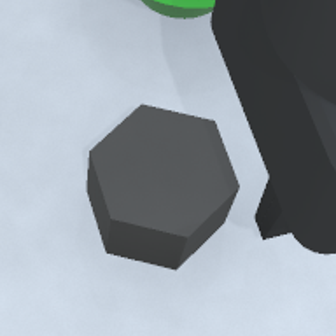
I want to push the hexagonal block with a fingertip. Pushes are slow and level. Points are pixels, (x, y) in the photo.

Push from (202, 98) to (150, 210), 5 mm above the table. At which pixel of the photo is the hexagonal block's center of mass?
(159, 188)

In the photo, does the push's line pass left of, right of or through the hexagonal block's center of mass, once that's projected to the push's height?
Through it

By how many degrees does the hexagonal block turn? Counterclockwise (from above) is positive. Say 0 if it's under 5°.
0
